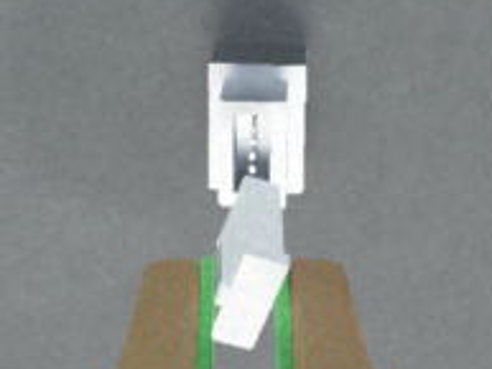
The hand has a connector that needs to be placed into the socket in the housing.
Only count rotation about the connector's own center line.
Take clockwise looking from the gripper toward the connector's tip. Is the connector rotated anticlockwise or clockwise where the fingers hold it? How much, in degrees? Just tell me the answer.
clockwise, 19.0°

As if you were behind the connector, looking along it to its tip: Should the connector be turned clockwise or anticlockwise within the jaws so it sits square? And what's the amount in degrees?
anticlockwise, 19.0°

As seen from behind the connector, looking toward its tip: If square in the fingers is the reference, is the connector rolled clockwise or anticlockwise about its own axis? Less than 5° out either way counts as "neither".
clockwise

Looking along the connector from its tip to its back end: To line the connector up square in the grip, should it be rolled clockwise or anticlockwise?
clockwise
